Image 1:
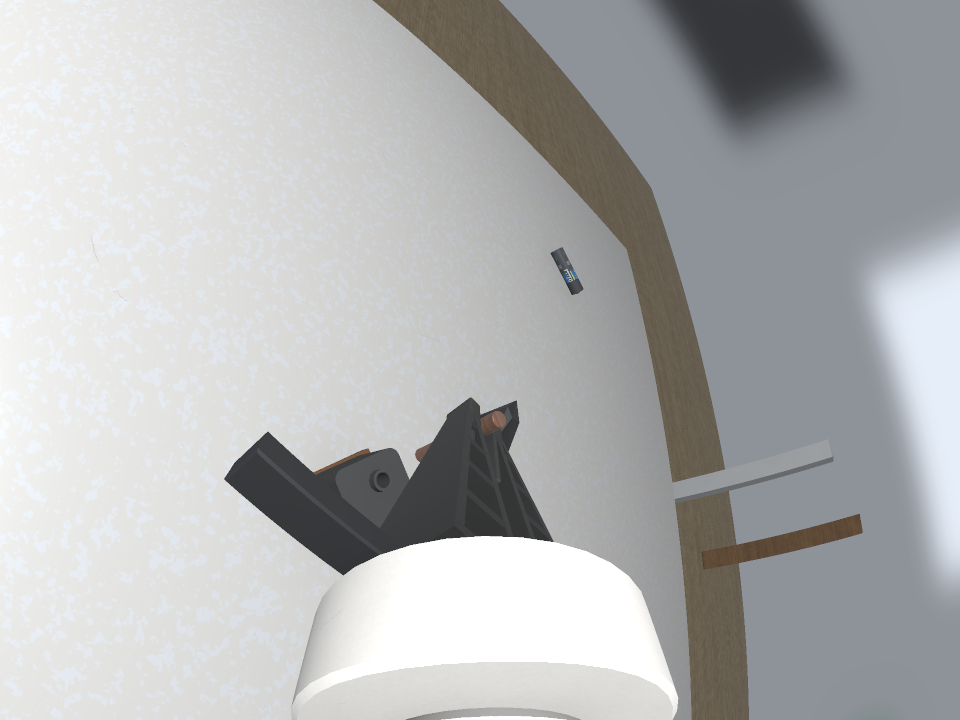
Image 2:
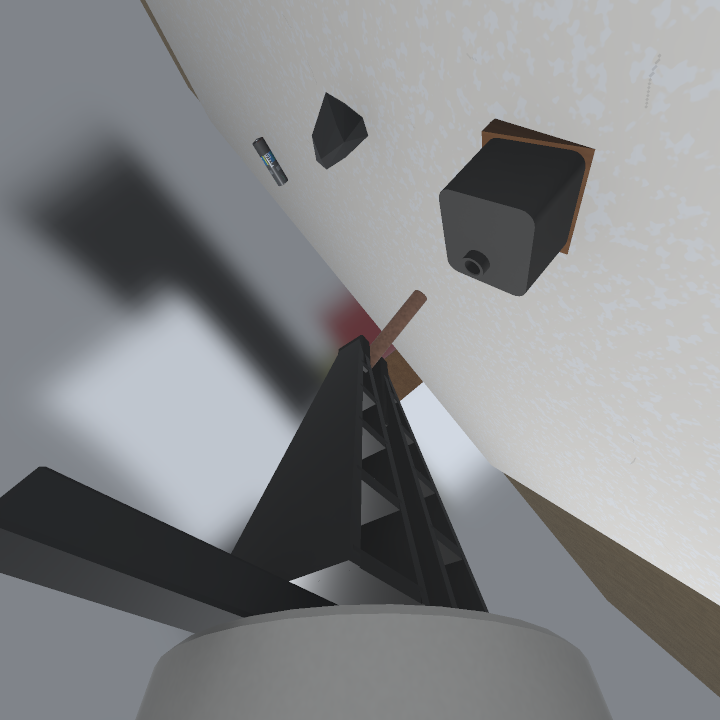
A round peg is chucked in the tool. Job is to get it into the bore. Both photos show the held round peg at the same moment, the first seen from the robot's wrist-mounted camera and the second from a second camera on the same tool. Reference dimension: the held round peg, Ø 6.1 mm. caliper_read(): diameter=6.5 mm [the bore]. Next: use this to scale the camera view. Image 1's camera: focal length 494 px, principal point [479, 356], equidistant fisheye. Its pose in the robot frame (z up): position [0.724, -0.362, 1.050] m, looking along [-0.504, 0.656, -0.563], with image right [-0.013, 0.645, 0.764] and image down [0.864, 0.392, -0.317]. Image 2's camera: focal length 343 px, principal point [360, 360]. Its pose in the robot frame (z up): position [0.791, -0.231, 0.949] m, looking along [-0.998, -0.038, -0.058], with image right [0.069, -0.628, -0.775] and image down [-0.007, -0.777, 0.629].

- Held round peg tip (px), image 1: [421, 455]
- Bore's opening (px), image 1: [383, 480]
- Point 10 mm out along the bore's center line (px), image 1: [395, 478]
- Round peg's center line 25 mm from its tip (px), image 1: [456, 439]
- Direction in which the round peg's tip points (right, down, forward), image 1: [-0.61, 0.39, 0.69]
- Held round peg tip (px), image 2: [421, 294]
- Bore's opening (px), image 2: [471, 268]
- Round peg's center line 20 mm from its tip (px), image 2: [389, 334]
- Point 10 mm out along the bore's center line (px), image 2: [455, 287]
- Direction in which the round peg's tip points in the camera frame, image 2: [0.63, -0.78, 0.05]
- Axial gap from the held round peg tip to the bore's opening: 16.2 mm
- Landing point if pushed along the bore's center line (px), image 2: [446, 265]
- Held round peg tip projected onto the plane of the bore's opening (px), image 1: [400, 460]

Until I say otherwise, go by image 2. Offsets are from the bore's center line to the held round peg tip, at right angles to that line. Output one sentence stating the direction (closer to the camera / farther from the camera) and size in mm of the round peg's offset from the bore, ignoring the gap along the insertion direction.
The round peg is 9.9 mm farther from the camera.

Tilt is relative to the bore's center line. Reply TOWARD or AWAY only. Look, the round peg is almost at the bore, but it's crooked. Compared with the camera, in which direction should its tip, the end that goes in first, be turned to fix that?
AWAY

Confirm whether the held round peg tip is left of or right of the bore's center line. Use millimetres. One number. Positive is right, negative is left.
-7.7

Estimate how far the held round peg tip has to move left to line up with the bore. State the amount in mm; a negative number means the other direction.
-7.7

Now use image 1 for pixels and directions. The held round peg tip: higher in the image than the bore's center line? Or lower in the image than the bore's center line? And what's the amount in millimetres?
7.3 mm higher

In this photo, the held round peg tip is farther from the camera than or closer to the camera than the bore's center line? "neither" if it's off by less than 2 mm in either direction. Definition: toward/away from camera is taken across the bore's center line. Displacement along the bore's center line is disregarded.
Farther

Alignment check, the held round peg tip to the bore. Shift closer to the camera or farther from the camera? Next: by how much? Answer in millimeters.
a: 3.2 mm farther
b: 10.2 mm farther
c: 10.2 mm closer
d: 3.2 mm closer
c
